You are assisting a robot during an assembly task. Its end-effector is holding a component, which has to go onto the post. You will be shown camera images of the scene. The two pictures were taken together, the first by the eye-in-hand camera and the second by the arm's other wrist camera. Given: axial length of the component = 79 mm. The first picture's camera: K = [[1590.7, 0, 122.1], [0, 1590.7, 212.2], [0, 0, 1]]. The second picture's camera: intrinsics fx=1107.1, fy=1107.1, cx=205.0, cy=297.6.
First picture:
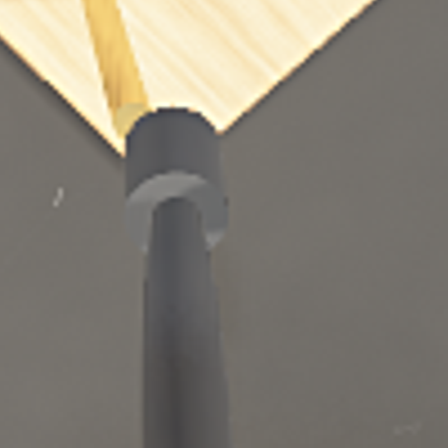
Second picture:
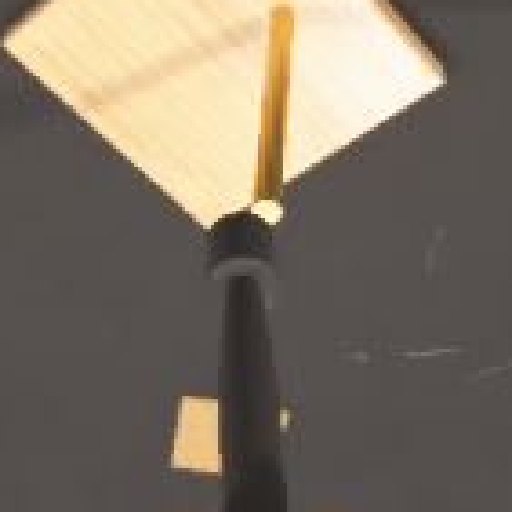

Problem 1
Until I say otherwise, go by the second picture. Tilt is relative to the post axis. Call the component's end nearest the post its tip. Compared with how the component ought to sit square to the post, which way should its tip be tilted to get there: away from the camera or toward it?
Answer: Toward it
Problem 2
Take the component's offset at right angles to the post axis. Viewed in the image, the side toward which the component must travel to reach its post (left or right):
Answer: Right
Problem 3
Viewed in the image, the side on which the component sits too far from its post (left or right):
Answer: Left
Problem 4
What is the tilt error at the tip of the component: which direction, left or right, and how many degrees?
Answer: Left, 5°
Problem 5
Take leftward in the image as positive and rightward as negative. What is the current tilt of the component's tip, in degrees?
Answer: 5°
